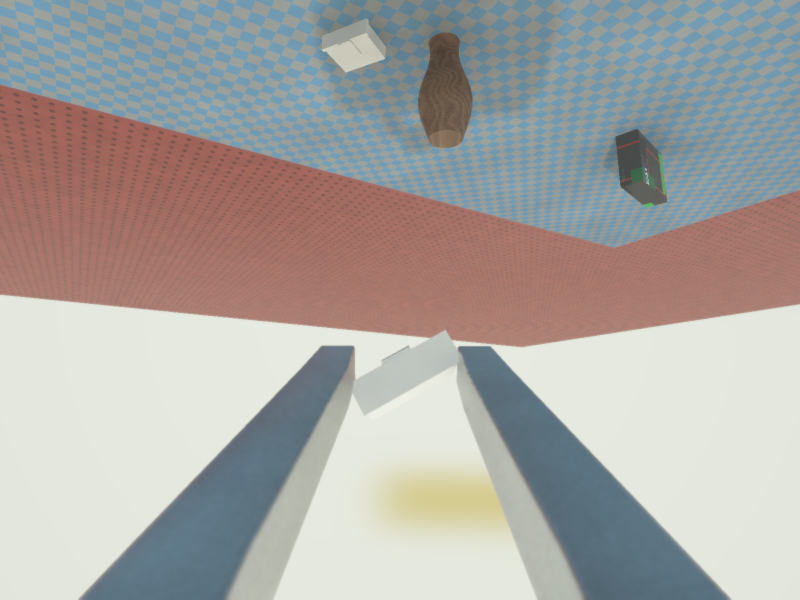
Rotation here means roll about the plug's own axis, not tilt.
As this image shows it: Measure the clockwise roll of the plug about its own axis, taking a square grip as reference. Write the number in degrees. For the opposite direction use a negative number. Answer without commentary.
-30
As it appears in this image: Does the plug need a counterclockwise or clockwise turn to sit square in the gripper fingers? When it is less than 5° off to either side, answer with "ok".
clockwise
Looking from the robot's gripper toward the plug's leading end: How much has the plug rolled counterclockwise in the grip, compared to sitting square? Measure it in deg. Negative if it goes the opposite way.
30
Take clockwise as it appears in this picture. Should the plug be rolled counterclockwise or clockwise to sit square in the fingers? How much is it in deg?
30° clockwise
